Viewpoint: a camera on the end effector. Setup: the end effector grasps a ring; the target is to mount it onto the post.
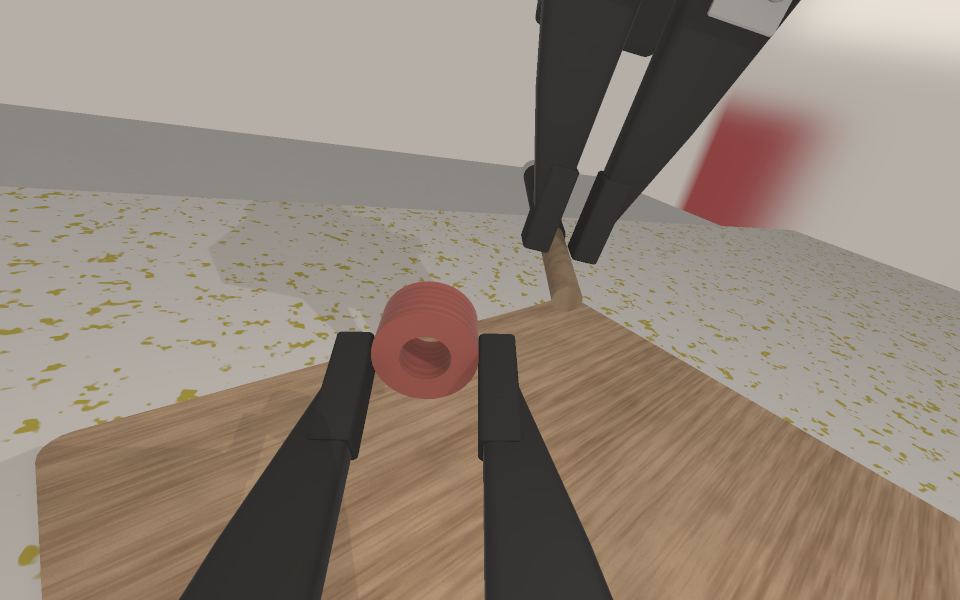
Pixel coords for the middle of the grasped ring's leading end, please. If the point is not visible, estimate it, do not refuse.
(430, 322)
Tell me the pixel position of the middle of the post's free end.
(567, 299)
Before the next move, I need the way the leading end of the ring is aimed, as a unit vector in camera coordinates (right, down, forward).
[-0.02, -0.49, 0.87]
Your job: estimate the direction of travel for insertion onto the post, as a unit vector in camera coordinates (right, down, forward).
[0.00, -0.59, 0.81]
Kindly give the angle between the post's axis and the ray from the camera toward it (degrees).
38
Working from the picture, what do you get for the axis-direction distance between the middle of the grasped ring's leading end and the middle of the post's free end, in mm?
12.1
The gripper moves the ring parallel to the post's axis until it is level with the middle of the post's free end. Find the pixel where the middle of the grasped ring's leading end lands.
(434, 294)
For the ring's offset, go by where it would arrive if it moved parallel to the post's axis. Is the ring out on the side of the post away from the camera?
No
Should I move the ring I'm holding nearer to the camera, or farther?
I should move it farther.
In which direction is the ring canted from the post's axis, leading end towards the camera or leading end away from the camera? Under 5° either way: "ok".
Away
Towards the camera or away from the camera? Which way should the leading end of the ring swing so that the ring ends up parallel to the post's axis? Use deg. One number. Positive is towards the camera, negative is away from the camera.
7
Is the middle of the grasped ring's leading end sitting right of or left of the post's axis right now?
Left
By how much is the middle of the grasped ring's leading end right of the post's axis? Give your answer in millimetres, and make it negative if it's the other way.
-36.4
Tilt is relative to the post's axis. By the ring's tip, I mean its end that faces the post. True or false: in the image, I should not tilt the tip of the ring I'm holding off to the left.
True
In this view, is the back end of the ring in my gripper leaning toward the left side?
No
